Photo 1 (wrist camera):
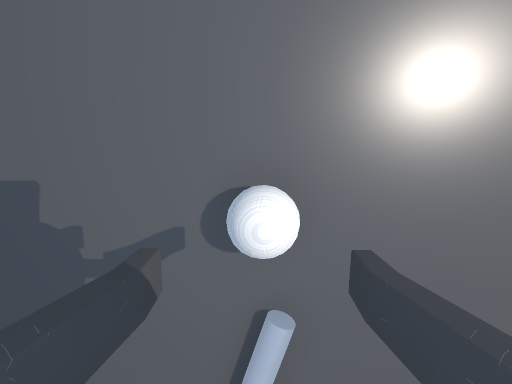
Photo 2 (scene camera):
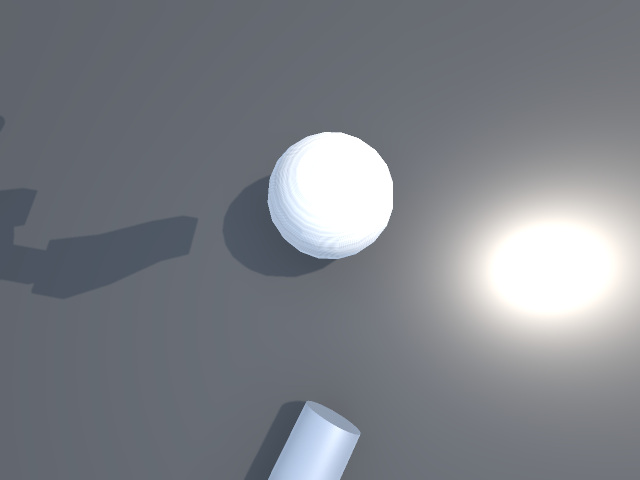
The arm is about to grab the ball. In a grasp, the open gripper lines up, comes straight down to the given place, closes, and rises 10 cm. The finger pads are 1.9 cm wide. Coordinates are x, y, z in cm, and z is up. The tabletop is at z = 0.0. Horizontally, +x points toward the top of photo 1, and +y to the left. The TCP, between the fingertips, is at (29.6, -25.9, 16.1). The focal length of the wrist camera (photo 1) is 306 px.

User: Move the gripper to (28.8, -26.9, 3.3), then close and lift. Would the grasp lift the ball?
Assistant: Yes.

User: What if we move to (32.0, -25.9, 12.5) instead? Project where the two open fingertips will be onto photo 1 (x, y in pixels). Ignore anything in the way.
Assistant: (180, 196) and (331, 198)

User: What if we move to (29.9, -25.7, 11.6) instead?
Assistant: (182, 229) and (321, 231)

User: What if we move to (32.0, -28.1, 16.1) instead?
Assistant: (213, 213) and (408, 215)

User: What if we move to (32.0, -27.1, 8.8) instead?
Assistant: (213, 184) and (336, 185)

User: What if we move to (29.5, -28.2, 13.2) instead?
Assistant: (223, 247) and (377, 248)

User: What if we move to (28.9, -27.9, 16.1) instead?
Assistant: (209, 285) and (396, 287)

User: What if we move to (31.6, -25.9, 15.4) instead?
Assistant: (163, 219) and (347, 221)

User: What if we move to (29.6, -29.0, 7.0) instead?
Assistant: (244, 212) and (354, 213)
